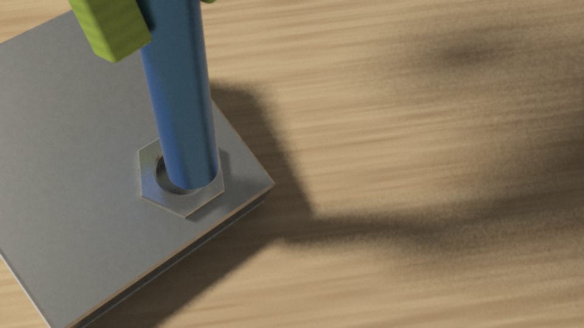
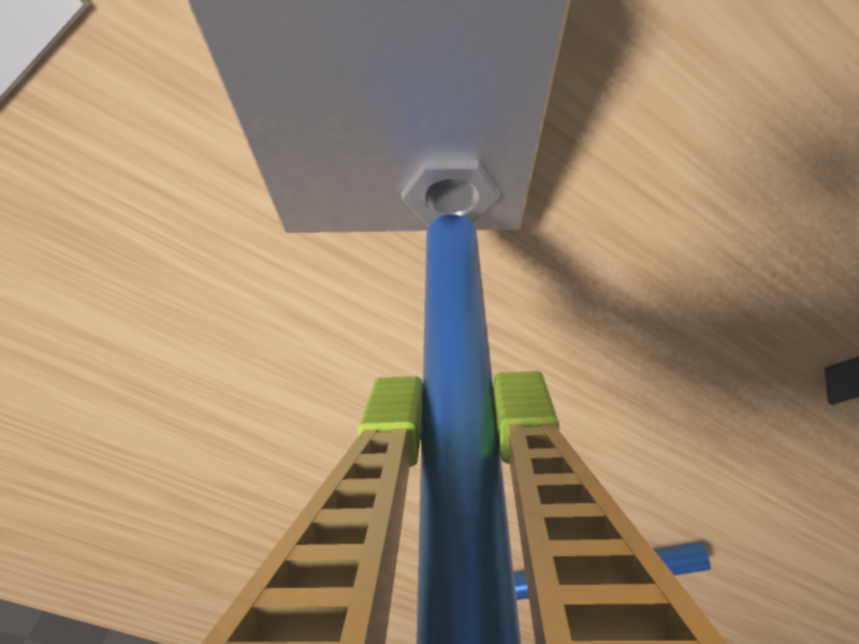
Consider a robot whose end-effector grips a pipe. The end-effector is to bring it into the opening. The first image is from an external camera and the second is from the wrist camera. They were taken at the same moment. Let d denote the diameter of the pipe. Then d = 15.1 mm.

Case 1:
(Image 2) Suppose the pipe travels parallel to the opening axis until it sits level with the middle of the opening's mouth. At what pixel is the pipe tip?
(450, 206)

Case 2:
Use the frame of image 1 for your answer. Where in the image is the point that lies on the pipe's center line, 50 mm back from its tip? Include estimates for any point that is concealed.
(172, 45)

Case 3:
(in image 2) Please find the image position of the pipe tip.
(451, 236)

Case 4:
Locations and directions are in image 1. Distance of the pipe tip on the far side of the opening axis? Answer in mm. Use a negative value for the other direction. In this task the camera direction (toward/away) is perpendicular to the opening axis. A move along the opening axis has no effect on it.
-1.9

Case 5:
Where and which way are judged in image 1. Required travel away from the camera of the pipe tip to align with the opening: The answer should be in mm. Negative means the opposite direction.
1.9

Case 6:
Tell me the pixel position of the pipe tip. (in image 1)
(192, 167)

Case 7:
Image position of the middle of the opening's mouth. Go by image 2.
(450, 198)

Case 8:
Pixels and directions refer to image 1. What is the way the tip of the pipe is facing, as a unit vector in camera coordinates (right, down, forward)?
[-0.03, 0.57, 0.82]

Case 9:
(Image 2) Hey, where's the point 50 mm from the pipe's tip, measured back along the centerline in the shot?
(456, 357)

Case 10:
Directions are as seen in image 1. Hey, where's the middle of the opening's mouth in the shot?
(181, 170)

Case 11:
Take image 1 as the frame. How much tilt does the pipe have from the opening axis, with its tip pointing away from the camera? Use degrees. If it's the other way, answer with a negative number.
-12

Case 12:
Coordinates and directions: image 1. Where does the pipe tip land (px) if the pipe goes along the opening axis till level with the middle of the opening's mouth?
(187, 179)

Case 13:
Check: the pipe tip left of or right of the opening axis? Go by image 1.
Right

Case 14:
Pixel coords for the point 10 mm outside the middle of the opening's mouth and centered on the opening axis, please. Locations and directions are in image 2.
(451, 225)

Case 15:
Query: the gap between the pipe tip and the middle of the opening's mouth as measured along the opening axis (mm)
11.3 mm

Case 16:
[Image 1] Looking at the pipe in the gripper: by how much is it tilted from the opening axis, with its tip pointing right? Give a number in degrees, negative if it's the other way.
17

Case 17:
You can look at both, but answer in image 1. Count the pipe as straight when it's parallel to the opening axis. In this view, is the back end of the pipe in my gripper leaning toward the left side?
Yes
